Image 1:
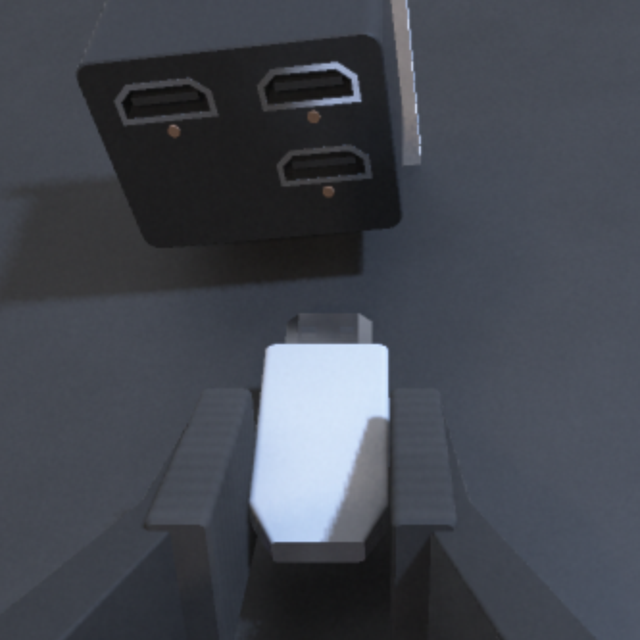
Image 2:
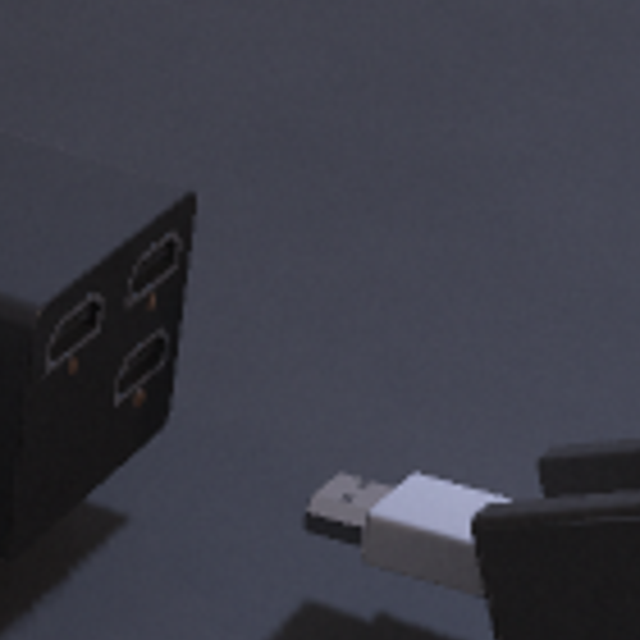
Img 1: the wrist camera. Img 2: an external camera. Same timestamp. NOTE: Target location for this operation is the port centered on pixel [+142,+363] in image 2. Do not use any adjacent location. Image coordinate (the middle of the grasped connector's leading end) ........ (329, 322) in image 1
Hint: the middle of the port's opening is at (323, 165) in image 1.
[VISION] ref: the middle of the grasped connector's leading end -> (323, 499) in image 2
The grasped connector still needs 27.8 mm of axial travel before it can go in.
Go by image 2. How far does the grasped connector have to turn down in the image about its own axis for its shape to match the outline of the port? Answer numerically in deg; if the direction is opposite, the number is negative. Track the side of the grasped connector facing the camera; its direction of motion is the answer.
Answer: 6.6
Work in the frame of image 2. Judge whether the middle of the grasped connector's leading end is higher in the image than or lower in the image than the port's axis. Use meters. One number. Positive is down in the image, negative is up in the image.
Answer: 0.0093
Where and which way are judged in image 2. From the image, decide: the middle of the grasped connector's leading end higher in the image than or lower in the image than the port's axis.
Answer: Lower
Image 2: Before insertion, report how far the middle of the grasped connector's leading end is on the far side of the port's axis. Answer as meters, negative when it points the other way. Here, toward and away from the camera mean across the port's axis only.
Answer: 0.0059
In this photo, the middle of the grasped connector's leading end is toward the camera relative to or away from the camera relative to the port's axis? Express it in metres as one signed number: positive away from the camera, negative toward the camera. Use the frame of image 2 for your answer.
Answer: 0.0059
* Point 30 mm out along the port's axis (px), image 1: (312, 280)
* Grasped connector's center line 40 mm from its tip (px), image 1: (320, 515)
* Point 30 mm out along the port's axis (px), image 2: (346, 431)
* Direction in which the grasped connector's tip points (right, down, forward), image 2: [-0.87, -0.16, 0.46]
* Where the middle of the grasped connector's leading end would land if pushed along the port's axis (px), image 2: (135, 434)
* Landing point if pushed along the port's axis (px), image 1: (337, 217)
